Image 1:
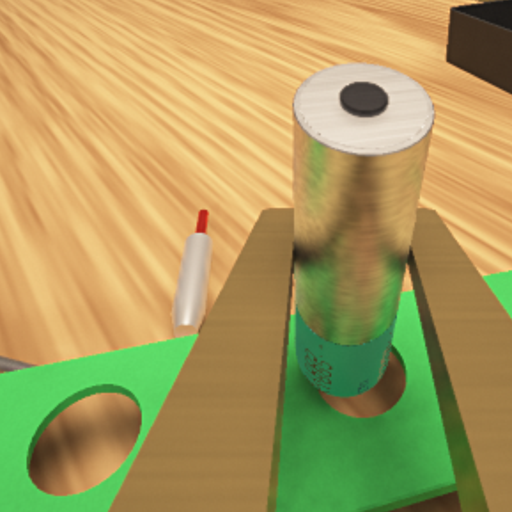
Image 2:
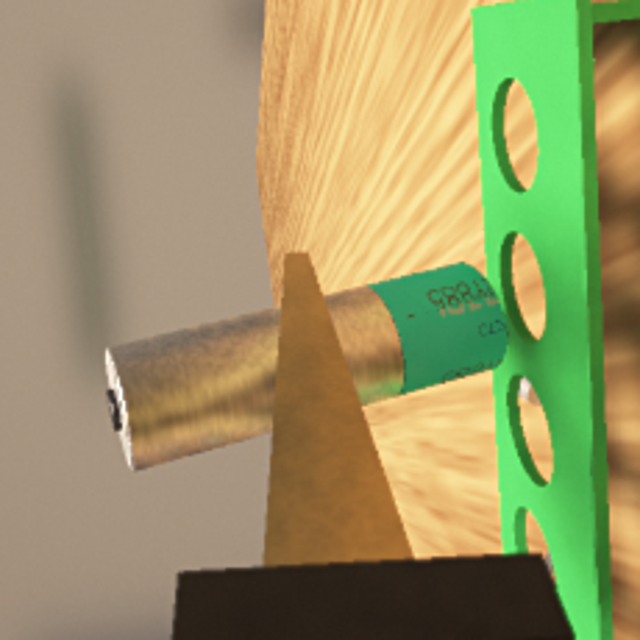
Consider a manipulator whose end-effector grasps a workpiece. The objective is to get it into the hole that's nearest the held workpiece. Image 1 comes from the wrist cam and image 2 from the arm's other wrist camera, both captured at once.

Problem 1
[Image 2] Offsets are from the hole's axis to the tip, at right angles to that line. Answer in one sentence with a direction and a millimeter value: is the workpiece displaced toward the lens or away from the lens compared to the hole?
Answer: It is displaced 1 mm away from the lens.
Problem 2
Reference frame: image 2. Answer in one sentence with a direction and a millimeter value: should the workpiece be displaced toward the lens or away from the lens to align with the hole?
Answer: It should be displaced 1 mm toward the lens.
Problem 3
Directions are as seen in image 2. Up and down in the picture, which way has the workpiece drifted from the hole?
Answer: Down
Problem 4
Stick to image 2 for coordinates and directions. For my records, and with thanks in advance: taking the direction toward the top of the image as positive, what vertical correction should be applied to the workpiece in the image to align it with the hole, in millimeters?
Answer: +4 mm
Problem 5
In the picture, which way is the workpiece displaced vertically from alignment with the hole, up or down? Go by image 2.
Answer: Down
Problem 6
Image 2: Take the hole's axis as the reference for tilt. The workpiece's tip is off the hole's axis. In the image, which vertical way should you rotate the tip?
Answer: Down
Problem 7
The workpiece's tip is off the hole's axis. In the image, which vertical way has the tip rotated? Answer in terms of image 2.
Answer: Up
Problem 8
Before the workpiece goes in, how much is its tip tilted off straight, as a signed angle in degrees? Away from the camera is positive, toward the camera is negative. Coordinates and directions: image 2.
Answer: +12°
